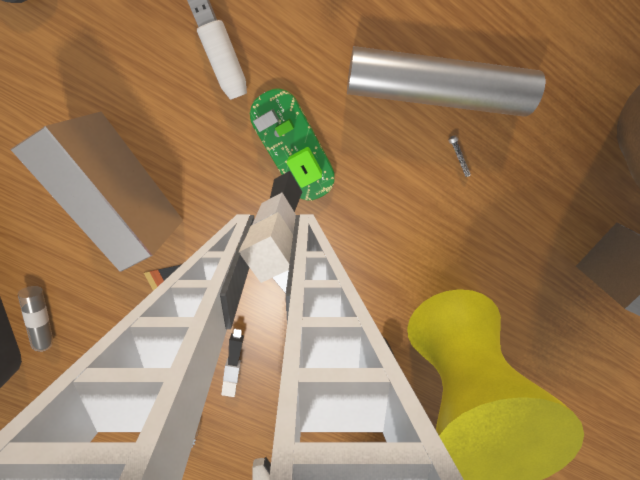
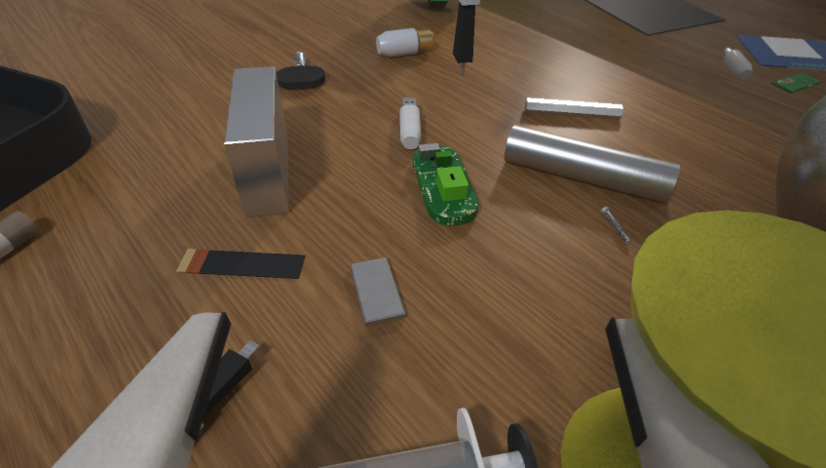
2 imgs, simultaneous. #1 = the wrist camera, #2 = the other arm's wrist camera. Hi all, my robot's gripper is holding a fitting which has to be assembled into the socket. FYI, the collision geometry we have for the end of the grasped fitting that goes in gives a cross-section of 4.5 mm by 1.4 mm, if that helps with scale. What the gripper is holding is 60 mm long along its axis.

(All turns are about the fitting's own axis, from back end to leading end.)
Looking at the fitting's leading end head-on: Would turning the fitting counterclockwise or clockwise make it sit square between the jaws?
Counterclockwise
